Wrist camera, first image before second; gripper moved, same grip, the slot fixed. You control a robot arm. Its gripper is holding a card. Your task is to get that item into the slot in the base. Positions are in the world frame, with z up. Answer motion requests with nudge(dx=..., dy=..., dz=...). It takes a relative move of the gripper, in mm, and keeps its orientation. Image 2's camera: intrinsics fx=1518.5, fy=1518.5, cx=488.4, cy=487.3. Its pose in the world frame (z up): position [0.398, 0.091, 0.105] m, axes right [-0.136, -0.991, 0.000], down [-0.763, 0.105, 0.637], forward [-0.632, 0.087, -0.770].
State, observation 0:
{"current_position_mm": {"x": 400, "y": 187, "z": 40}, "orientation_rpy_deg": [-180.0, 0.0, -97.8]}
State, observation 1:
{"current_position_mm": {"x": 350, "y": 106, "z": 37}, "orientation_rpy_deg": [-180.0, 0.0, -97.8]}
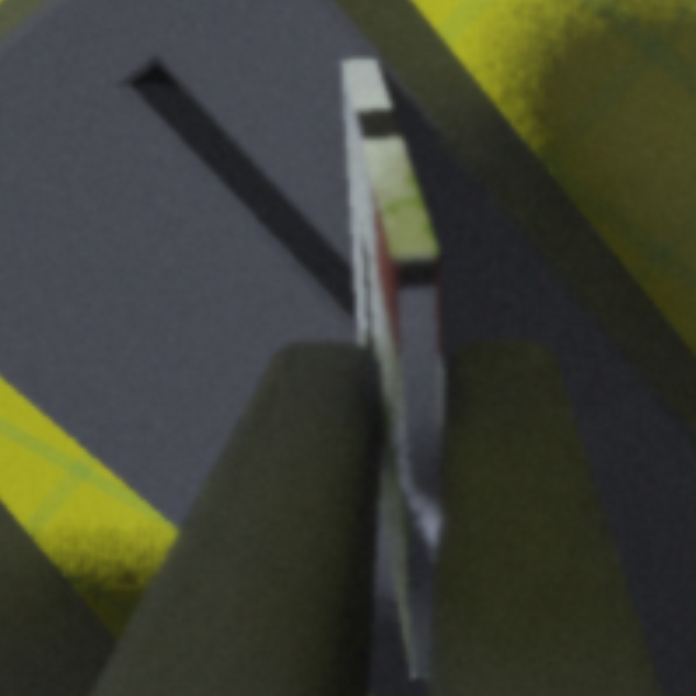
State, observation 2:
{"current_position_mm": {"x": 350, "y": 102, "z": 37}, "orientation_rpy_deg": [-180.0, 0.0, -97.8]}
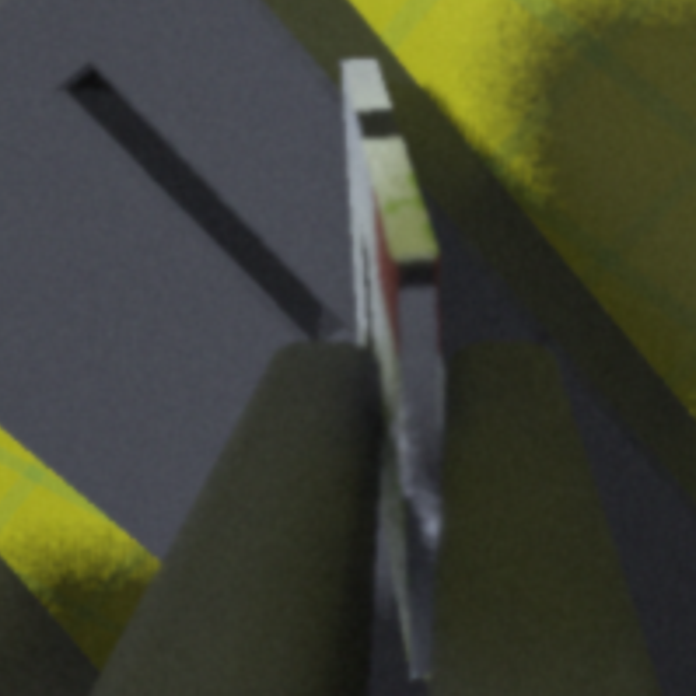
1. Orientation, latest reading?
[-180.0, 0.0, -97.8]
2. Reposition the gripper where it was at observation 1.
nudge(dx=0, dy=4, dz=0)
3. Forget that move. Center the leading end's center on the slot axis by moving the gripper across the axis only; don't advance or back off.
nudge(dx=2, dy=11, dz=0)
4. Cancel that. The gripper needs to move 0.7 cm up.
nudge(dx=0, dy=0, dz=7)
